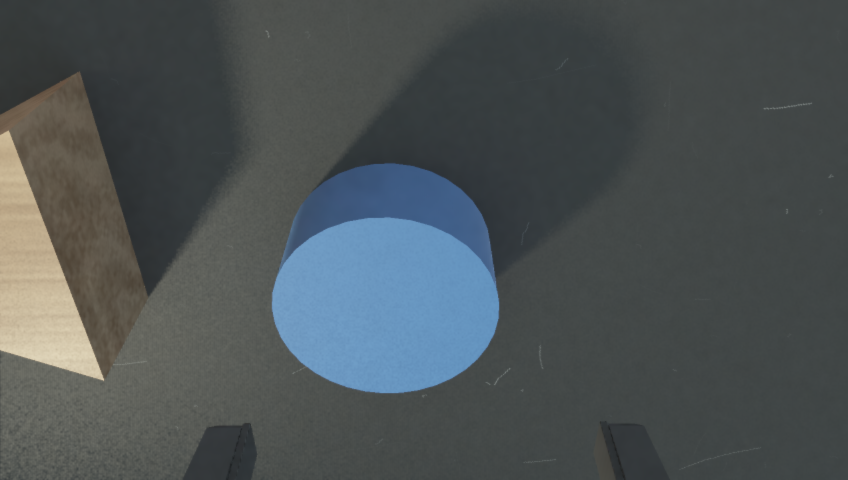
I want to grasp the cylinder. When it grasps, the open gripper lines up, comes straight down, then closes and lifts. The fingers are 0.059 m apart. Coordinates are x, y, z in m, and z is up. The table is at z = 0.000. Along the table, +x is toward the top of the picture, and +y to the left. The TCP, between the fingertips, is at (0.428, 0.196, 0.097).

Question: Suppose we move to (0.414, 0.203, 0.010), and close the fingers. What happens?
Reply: A finger hits the cylinder on the way in.

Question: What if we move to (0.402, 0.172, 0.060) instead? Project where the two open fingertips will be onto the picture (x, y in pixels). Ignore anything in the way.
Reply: (401, 388) and (648, 387)

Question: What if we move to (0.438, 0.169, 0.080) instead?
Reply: (415, 332) and (733, 330)

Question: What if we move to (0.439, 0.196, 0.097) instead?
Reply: (245, 393) and (605, 391)

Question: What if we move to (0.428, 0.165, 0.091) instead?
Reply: (436, 412) and (763, 410)

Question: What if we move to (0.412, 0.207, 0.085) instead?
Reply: (224, 447) and (518, 445)
